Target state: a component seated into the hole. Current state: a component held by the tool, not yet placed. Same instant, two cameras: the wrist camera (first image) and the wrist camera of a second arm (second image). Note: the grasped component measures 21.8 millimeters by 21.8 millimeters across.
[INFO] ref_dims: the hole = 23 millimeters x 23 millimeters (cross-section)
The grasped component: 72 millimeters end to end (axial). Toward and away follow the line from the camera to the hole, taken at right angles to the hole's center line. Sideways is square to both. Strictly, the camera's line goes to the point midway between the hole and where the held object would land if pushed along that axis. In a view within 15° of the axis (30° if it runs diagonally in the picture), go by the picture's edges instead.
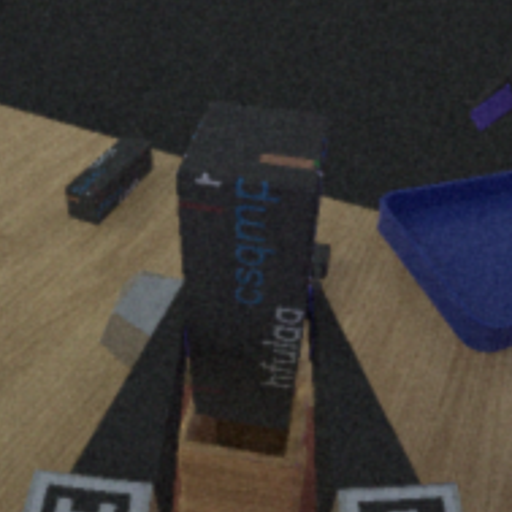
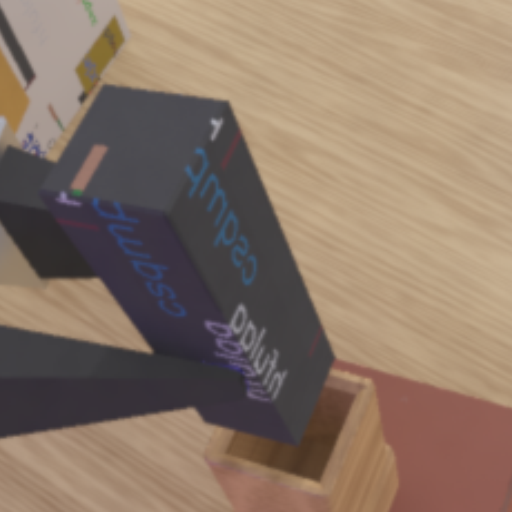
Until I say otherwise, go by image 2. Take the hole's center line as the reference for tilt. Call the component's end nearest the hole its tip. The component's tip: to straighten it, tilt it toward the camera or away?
Away, by 3°.

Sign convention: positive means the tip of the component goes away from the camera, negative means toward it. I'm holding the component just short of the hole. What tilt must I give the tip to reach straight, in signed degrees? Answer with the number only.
3

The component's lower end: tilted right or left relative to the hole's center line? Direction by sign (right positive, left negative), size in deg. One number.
5

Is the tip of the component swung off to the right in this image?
Yes.

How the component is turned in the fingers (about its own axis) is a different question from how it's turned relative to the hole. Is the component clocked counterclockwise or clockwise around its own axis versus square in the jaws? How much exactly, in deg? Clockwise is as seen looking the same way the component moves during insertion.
9° clockwise

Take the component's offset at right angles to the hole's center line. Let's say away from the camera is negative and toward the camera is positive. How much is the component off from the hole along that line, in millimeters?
-0.9 mm

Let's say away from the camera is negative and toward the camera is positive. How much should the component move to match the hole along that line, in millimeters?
+0.9 mm
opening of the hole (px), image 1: (247, 410)
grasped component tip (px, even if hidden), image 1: (249, 386)
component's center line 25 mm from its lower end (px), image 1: (251, 322)
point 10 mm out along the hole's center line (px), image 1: (248, 386)
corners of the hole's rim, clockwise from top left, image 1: (214, 370), (298, 383), (285, 453), (193, 436)
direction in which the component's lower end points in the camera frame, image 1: [-0.03, 0.83, 0.56]
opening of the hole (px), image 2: (289, 419)
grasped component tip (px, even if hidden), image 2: (271, 391)
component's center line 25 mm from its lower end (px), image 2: (233, 325)
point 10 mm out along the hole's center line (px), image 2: (281, 398)
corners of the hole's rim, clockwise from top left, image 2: (262, 363), (355, 390), (318, 479), (222, 449)
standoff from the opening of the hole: 12.5 mm
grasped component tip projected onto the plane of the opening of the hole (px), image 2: (281, 418)
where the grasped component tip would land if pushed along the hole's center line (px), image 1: (247, 415)
